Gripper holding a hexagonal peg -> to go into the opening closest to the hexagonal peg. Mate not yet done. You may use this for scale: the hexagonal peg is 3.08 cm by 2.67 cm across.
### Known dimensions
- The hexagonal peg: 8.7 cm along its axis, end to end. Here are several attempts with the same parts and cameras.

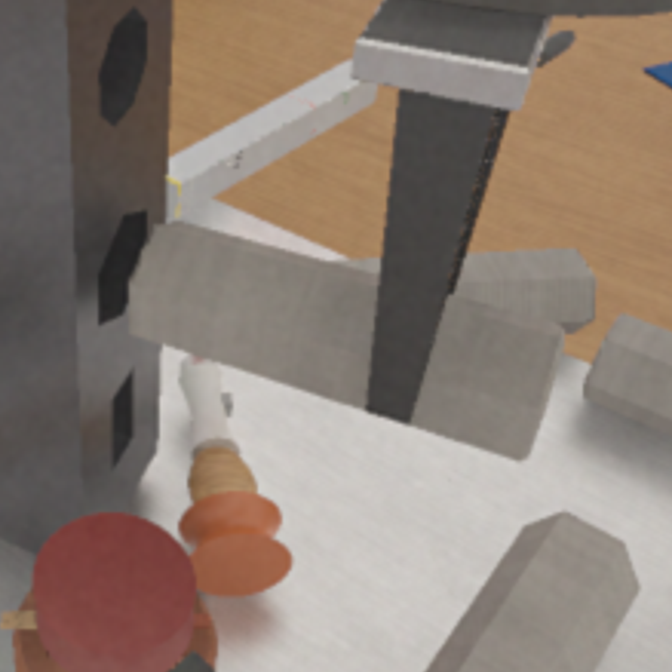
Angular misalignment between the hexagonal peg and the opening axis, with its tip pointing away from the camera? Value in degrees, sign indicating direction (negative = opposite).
0
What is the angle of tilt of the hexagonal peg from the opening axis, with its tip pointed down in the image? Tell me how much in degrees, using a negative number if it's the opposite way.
0
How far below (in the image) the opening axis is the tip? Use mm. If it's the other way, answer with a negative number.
0.0

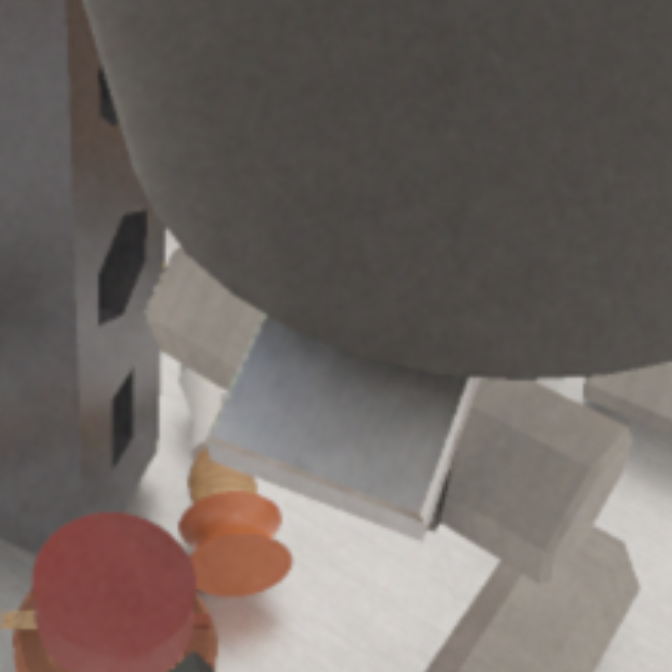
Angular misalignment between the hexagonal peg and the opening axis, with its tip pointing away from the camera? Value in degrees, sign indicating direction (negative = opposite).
14
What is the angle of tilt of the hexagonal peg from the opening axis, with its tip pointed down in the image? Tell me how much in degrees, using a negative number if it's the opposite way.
-11

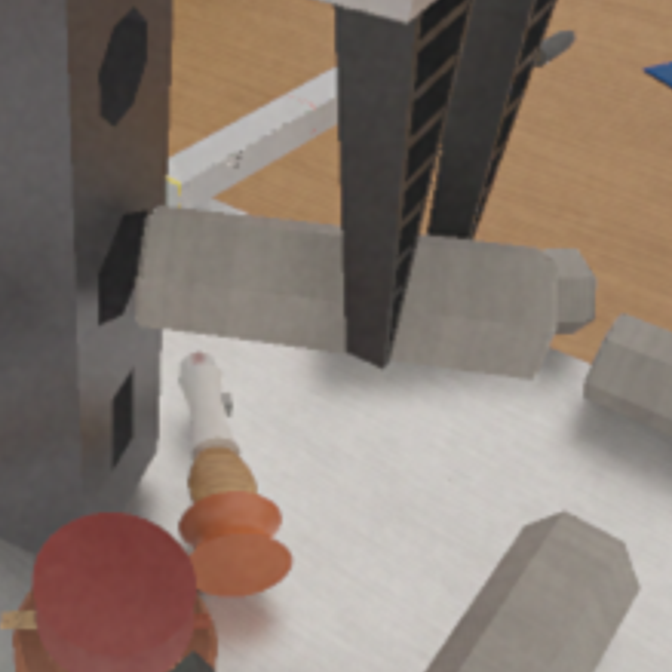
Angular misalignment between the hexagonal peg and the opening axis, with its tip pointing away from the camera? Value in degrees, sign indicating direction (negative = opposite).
-13
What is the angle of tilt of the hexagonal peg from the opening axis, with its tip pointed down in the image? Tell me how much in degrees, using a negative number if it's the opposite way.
10
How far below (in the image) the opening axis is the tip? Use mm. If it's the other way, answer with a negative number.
-2.1
